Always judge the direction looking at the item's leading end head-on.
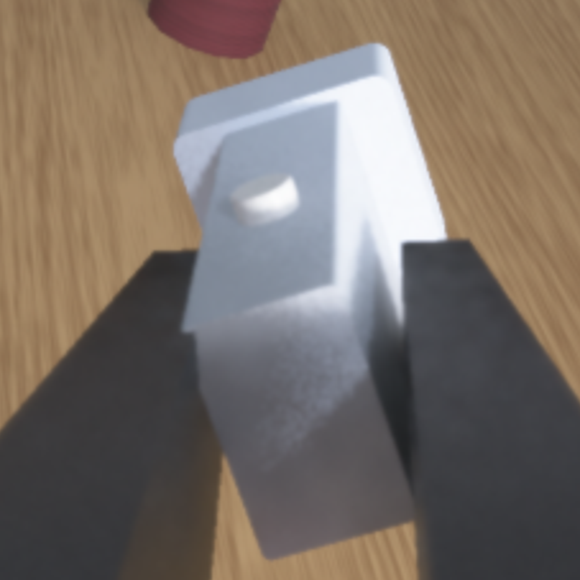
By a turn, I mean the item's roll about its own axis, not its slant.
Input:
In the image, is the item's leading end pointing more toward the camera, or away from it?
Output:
Away
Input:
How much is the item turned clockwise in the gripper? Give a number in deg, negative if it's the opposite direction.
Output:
15
